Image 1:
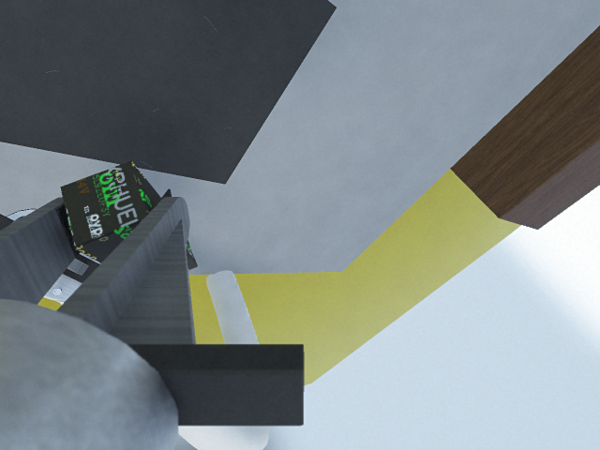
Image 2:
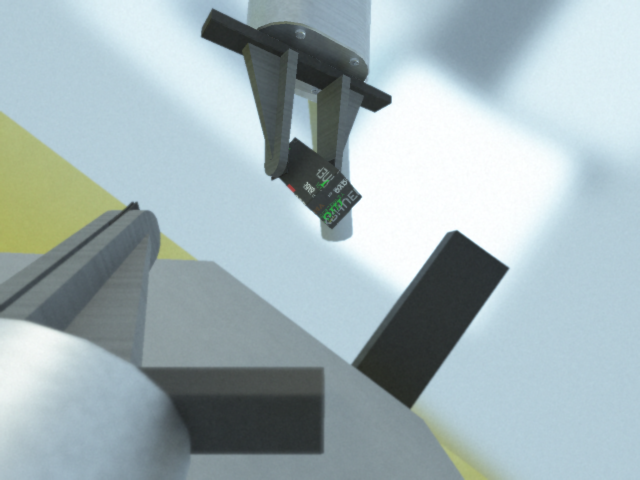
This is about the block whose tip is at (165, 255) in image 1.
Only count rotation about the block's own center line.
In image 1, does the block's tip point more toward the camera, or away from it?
Away
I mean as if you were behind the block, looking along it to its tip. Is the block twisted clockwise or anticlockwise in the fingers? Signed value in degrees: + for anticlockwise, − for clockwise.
+25.4
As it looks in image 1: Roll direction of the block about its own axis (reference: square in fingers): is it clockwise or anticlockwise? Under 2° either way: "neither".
Anticlockwise
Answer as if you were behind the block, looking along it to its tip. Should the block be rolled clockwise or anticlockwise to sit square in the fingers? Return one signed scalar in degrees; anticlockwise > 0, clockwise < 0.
-25.4
